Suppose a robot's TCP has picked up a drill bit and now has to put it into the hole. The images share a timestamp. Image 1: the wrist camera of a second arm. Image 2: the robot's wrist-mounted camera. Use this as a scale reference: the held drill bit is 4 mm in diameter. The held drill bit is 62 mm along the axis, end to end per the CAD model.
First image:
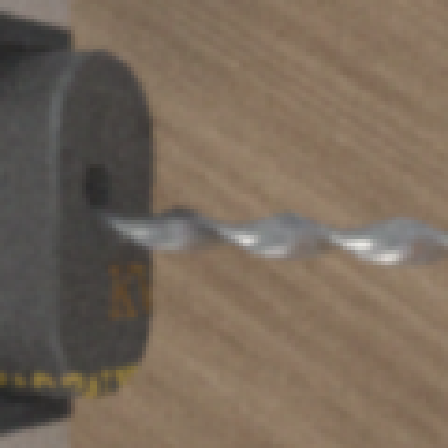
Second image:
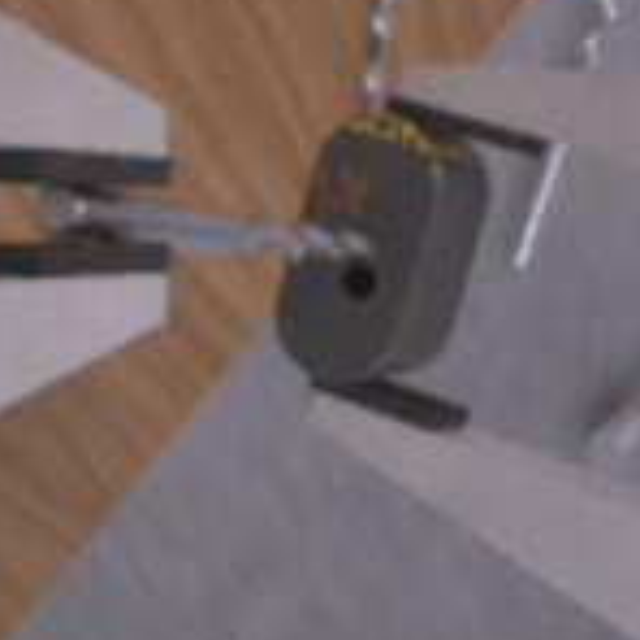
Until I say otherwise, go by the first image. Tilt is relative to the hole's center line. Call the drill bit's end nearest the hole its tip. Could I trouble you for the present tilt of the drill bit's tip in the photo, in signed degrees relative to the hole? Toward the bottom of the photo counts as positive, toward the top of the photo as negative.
-3°
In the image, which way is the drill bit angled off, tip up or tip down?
Tip up
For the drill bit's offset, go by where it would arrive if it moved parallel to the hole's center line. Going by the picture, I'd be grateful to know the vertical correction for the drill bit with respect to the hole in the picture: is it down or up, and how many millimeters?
Up, 3.3 mm
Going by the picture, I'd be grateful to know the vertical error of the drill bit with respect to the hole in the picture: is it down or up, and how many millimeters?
Down, 3.3 mm
